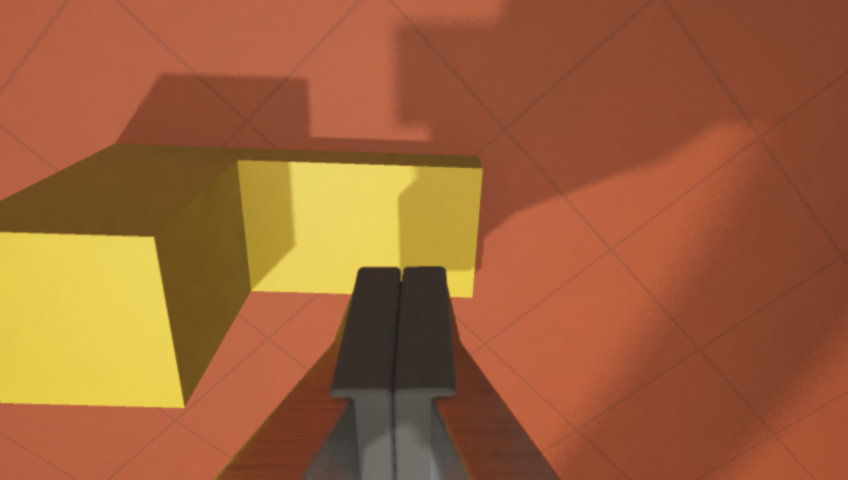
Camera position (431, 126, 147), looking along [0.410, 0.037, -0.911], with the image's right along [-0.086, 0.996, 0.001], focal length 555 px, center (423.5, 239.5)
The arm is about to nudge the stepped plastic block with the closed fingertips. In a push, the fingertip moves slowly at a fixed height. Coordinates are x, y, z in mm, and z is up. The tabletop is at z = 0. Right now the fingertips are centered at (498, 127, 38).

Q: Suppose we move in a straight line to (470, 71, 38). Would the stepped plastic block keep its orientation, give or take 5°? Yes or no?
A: No

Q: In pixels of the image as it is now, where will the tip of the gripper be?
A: (143, 174)

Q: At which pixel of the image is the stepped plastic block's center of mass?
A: (206, 247)

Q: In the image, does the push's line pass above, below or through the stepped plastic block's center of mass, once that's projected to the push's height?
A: Above it

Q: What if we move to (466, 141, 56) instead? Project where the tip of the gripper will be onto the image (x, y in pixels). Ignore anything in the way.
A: (491, 216)

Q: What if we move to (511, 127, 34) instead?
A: (399, 348)

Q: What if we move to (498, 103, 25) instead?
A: (308, 275)

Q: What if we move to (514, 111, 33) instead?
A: (333, 353)

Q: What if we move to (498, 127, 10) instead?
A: (406, 255)
